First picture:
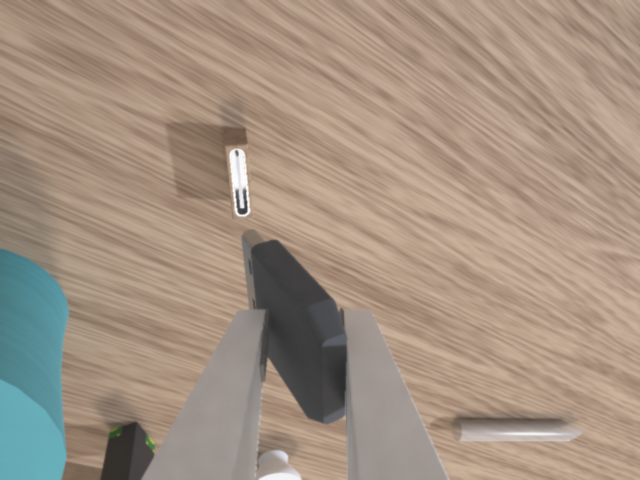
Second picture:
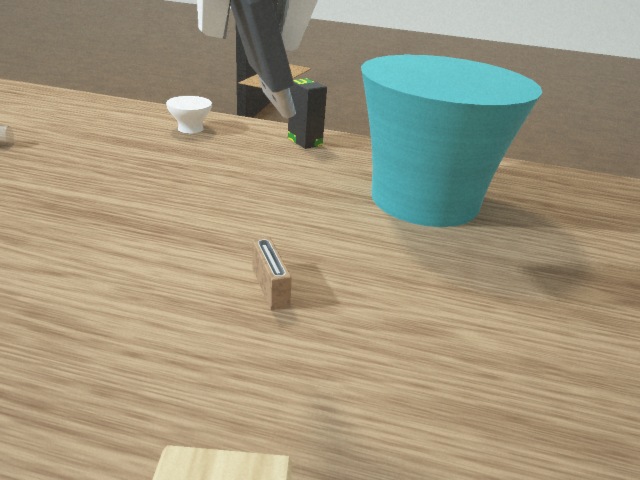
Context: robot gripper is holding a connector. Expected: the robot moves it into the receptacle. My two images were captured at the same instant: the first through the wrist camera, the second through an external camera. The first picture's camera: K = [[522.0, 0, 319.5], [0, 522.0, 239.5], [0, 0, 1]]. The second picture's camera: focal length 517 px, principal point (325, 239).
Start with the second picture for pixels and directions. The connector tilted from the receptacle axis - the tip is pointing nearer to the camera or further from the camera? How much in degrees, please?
9 degrees further
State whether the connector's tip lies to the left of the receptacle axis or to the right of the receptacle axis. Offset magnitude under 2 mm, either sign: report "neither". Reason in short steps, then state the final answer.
Tip at (278, 101), receptacle at (271, 256)
Gap along the axis ≈ 70.8 mm
Pushed straight in, it lands at (274, 269)
Its miss has a component of 3.2 px to the right
Scale that way ≈ 2.37 px/mm
Offset = 3.2 / 2.37 = 1.4 mm
Final answer: neither
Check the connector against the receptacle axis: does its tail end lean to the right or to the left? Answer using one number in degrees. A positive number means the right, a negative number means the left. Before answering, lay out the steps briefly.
Tip at (278, 101)
30 mm back along its center line: (252, 13)
If it were straight, that would be at (281, 7)
The difference has a component of 28.5 px to the left
At about 3.26 px/mm, that's 28.5 / 3.26 = 8.7 mm
Its tail end leans asin(8.7 / 30) = 17° that way, so its tip points to the right
Final answer: -17
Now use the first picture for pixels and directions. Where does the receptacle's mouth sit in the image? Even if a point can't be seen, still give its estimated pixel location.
(240, 183)
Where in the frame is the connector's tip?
(253, 275)
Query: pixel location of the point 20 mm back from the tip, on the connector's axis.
(285, 317)
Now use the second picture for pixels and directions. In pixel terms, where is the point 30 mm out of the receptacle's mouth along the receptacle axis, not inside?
(272, 195)
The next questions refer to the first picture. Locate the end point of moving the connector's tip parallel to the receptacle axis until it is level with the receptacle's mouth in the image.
(241, 161)
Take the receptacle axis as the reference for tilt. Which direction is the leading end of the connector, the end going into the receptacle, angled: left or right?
left
